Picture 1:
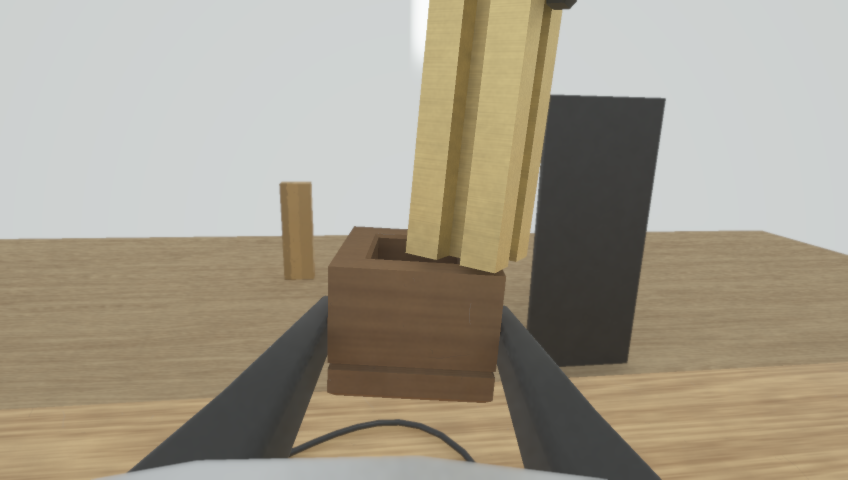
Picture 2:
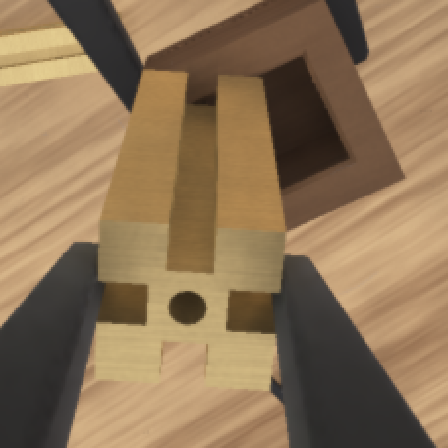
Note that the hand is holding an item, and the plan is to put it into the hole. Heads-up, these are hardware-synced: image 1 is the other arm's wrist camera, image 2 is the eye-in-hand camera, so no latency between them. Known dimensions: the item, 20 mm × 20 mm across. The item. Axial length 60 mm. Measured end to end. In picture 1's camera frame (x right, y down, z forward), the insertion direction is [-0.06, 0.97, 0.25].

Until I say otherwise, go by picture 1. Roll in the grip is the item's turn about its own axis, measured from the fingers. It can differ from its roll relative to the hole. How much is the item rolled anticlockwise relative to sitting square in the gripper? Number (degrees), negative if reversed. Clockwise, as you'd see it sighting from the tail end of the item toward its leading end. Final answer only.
0
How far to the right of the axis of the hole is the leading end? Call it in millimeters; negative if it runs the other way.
11
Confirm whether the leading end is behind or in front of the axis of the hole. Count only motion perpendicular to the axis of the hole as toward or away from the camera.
in front
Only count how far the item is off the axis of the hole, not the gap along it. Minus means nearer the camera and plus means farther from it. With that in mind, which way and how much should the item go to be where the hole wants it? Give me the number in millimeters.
+6 mm
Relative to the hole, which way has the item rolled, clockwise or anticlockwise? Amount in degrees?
clockwise, 30°
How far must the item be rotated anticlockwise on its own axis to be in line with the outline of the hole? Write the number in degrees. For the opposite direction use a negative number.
30
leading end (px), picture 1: (468, 254)
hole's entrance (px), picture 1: (418, 247)
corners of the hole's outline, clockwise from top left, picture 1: (378, 234), (459, 238), (466, 263), (369, 257)
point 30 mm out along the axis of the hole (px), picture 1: (426, 113)
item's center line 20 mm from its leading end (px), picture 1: (479, 162)
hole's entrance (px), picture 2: (272, 134)
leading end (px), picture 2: (199, 129)
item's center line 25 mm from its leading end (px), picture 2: (195, 185)
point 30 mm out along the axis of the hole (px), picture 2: (287, 192)
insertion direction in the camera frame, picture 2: [0.01, -0.27, 0.96]
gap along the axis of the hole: 1 mm
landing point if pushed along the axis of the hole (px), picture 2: (199, 128)
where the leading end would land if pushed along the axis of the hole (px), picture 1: (468, 258)
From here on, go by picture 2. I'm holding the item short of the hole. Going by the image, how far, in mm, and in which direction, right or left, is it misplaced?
12 mm, left
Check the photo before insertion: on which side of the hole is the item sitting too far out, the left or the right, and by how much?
The left, 12 mm
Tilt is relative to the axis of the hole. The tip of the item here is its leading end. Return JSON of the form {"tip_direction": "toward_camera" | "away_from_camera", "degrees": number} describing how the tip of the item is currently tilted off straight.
{"tip_direction": "toward_camera", "degrees": 4}
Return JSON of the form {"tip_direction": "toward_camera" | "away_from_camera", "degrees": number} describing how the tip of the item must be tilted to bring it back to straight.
{"tip_direction": "away_from_camera", "degrees": 4}
